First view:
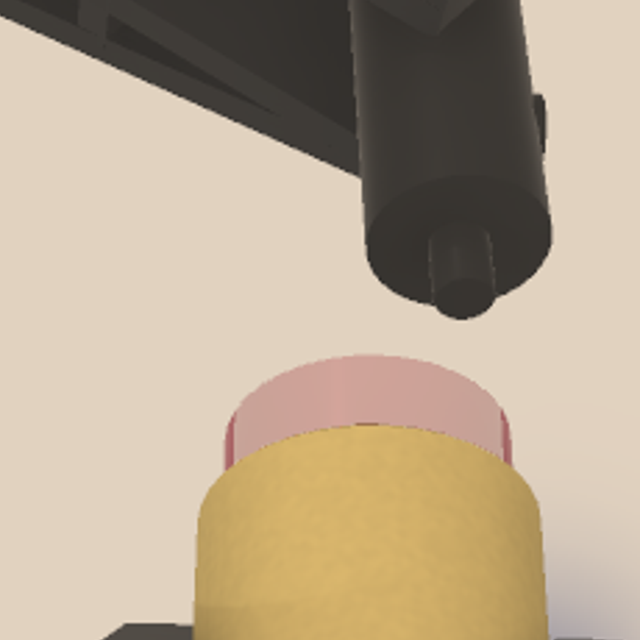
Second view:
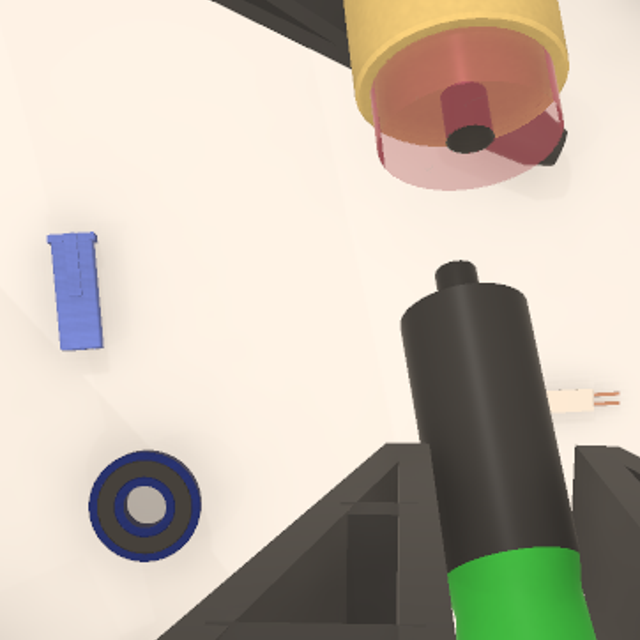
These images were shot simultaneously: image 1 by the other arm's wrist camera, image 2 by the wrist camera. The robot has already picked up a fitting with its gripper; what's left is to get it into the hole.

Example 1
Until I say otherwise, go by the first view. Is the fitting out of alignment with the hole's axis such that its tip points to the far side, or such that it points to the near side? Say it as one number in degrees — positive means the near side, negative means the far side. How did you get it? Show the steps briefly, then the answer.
Tip at [464, 299]
20 mm back along its center line: [442, 87]
If it were straight, that would be at [454, 80]
The difference has a component of 6.4 px to the far side
At about 10.62 px/mm, that's 6.4 / 10.62 = 0.6 mm
Its tail end leans asin(0.6 / 20) = 2° that way, so its tip points to the near side
=> 2
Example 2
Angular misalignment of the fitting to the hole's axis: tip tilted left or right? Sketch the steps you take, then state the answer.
Tip at [464, 299]
20 mm back along its center line: [442, 87]
If it were straight, that would be at [454, 80]
The difference has a component of 11.6 px left
At about 14.3 px/mm, that's 11.6 / 14.3 = 0.8 mm
Its tail end leans asin(0.8 / 20) = 2° that way, so its tip points right
=> Right
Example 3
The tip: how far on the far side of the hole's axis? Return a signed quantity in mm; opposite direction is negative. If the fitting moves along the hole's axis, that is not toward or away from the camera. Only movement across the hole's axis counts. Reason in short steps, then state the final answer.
The first view: tip at [464, 299], hole at [367, 445]
The second view: tip at [455, 270], hole at [470, 139]
Let g be the gap along the axis, d the offset away from the first view's camera, and s the offset to the right in the first view
s ≈ 6.5 mm
In the first view it looks 9.4 mm out along the axis: 0.8 g - 0.59 d + 0.02 s = 9.4
In the second view it looks -3.4 mm across the axis (right is positive): 0.93 d - 0.36 s = -3.4
Solving: g = 10.7 mm, d = -1.1 mm
=> -1.1
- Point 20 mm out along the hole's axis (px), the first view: [364, 208]
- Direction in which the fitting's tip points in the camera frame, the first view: [0.02, 0.83, -0.56]
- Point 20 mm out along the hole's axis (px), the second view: [499, 327]
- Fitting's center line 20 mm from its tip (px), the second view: [491, 459]
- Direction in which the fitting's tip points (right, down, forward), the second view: [-0.14, -0.92, 0.37]
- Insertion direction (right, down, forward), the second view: [-0.11, -0.94, 0.34]
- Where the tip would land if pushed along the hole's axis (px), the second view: [441, 176]
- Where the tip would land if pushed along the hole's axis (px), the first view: [470, 430]
